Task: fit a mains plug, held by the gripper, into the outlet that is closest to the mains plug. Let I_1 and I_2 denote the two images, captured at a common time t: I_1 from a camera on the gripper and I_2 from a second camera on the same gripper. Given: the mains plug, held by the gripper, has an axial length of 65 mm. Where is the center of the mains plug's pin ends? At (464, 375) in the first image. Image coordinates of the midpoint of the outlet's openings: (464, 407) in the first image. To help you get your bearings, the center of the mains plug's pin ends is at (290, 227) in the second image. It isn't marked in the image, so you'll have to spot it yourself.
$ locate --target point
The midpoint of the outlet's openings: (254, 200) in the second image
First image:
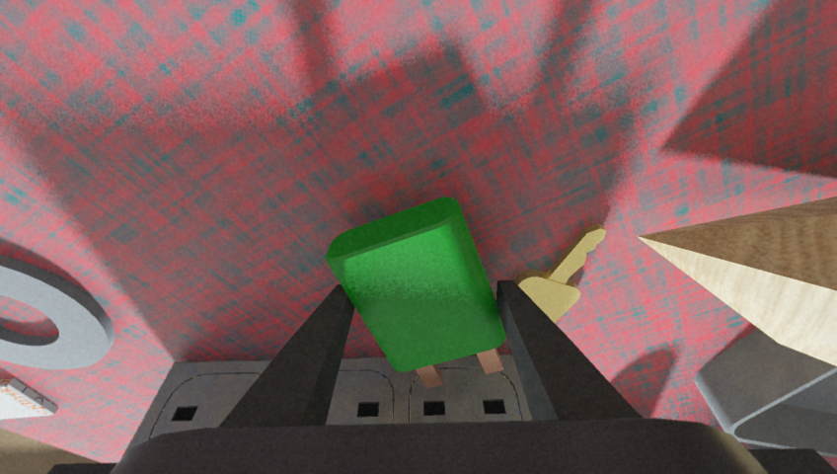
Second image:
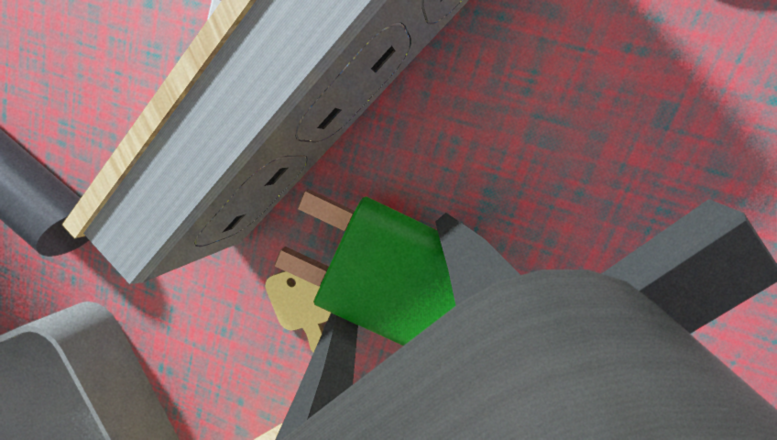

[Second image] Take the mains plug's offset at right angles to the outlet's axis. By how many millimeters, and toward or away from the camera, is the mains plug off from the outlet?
4 mm away from the camera.

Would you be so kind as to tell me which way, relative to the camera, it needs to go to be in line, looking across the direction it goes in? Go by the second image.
Toward the camera

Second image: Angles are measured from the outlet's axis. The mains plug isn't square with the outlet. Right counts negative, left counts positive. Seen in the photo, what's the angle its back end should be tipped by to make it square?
22°

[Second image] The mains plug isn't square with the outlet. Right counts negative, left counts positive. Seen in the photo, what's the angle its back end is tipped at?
-22°
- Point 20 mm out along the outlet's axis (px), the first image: (466, 377)
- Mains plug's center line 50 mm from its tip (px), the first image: (410, 268)
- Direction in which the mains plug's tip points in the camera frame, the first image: [0.37, 0.80, 0.47]
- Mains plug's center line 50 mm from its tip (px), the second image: (426, 291)
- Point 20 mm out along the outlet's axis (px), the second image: (297, 247)
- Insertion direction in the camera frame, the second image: [-0.67, -0.74, 0.00]
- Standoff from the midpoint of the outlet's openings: 13 mm
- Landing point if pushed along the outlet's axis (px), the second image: (263, 198)
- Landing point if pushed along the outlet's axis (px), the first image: (462, 394)
